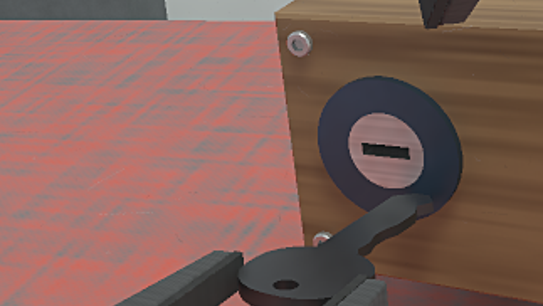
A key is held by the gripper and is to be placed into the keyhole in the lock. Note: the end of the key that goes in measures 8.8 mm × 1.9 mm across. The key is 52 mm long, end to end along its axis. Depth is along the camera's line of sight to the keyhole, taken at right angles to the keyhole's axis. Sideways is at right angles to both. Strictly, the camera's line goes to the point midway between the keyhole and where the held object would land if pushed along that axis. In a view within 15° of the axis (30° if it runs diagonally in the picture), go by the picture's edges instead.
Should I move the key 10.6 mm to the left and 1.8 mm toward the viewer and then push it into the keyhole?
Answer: Not yet. Swing the key's rear end 7° to the right and 3° away from the viewer, pivoting on its tip. Then make that move, and slide it straight in.
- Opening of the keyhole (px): (385, 151)
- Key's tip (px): (422, 199)
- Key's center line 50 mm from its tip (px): (279, 298)
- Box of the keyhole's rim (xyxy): [361, 142, 410, 159]
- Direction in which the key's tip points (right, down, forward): [0.63, -0.12, 0.77]
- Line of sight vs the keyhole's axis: 34°
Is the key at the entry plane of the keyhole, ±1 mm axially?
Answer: Yes
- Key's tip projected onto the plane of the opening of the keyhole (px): (423, 198)
